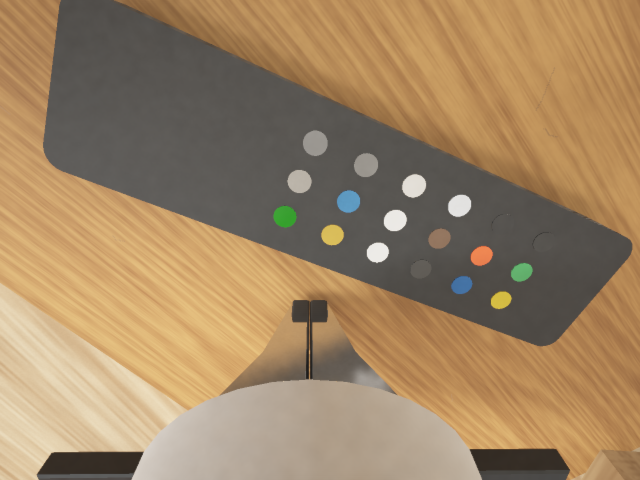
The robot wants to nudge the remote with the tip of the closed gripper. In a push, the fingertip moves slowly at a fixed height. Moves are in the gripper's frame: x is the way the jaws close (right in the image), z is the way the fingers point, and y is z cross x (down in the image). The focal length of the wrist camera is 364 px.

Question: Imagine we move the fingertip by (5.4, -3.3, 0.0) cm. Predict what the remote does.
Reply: It slides, and turns counterclockwise by about 20° (seen from above).

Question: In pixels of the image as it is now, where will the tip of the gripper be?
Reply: (458, 244)

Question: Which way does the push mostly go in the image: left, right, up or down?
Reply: right

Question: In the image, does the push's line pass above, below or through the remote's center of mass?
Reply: Below it

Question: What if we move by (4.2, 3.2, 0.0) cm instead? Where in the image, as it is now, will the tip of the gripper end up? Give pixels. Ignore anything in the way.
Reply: (406, 380)

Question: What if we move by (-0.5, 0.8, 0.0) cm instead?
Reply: (296, 336)

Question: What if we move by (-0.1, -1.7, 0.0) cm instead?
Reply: (308, 282)
